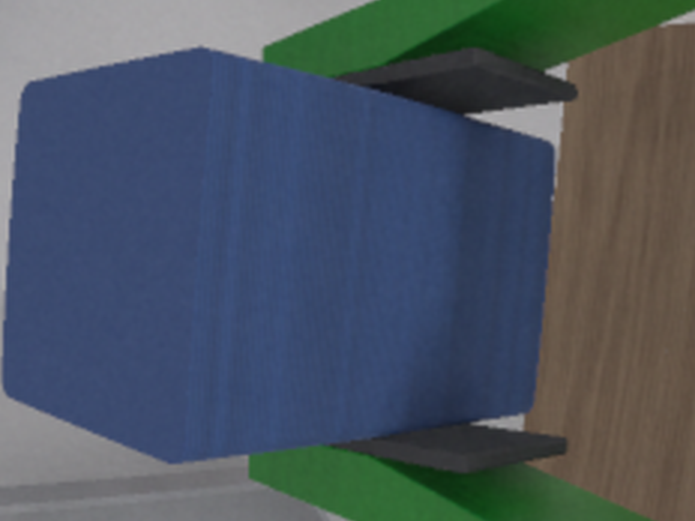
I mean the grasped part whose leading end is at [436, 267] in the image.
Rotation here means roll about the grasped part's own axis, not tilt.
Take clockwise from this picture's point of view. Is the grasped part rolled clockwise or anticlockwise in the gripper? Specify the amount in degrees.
Clockwise, 4 degrees
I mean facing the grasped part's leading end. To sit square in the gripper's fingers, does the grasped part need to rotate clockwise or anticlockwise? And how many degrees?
Clockwise, 4 degrees
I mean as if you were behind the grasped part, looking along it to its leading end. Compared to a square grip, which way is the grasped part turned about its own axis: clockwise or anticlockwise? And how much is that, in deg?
Clockwise, 4 degrees
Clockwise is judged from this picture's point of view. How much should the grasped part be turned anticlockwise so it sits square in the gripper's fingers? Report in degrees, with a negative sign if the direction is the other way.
4
